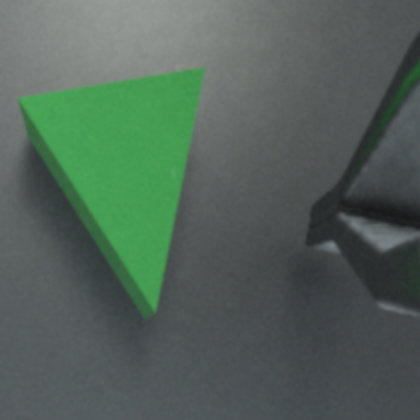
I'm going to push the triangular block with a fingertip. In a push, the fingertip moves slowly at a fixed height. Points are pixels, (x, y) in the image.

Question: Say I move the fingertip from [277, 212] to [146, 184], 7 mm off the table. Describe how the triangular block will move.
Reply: It slides along with almost no turn.
